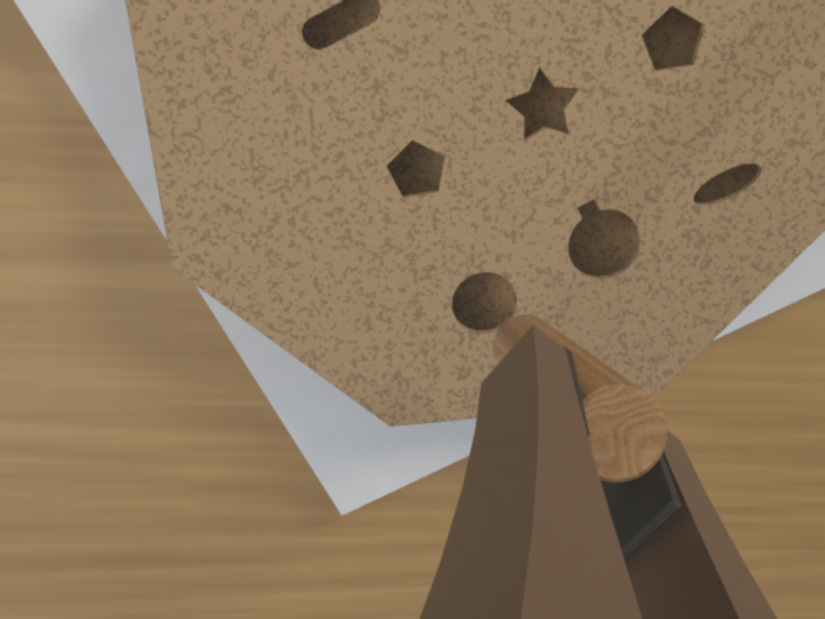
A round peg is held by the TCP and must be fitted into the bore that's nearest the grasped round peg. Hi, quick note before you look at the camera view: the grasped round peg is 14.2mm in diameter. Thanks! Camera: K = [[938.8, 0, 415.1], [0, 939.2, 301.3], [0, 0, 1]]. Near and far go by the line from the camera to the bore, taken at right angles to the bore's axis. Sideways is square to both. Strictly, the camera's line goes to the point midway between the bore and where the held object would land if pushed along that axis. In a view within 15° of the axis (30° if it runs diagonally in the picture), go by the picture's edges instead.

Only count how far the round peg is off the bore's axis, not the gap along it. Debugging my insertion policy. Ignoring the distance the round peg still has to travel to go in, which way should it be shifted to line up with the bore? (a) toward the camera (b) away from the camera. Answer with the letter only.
b

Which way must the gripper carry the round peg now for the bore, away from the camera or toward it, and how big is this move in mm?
Away from the camera, 1.4 mm.

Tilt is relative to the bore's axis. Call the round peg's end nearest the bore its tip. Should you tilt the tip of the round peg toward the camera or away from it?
toward

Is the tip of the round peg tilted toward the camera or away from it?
away

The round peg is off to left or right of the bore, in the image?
Right
